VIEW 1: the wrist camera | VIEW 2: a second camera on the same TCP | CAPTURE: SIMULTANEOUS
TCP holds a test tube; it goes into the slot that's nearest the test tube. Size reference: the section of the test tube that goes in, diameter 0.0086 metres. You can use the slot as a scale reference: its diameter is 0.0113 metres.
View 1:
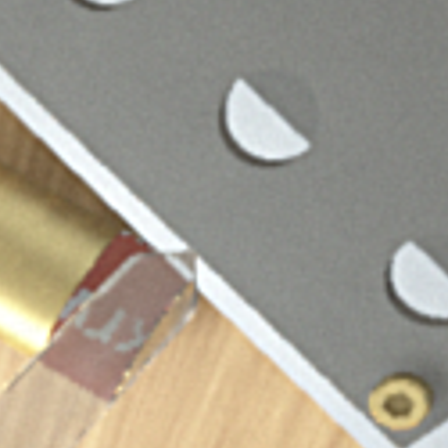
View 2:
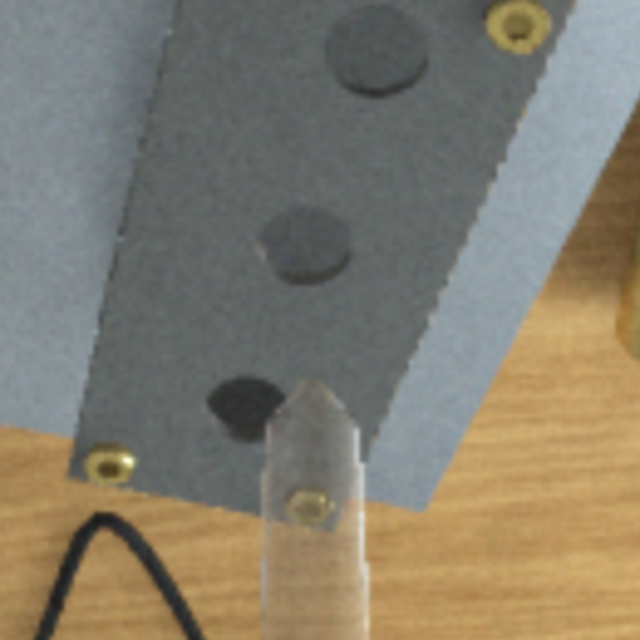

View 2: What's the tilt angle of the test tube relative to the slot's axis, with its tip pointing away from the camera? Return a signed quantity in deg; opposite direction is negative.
-0.3
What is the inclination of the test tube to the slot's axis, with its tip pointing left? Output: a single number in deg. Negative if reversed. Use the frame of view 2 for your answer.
0.0
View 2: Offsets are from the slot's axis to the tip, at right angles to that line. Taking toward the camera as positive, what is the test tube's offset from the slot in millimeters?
4.0 mm
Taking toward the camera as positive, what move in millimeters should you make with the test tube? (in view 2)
-4.0 mm
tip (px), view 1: (186, 259)
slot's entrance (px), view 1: (268, 119)
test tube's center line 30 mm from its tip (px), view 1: (56, 398)
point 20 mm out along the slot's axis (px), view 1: (199, 190)
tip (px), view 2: (311, 384)
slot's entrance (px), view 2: (305, 246)
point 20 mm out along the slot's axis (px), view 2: (306, 343)
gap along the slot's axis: 0.0322 m
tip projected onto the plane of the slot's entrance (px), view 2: (308, 218)
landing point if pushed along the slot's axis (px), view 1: (298, 138)
